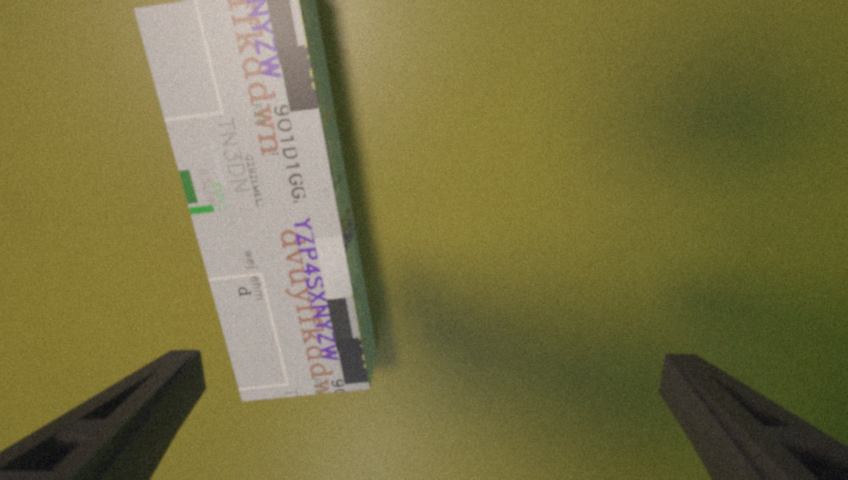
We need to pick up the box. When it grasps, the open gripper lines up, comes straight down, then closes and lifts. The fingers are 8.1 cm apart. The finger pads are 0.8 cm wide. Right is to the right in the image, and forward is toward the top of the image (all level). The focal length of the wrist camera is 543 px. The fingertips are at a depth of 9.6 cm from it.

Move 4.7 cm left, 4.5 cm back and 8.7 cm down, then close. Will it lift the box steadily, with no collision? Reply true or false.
true

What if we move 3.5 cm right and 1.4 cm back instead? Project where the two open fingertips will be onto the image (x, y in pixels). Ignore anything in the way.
(399, 435) and (840, 440)
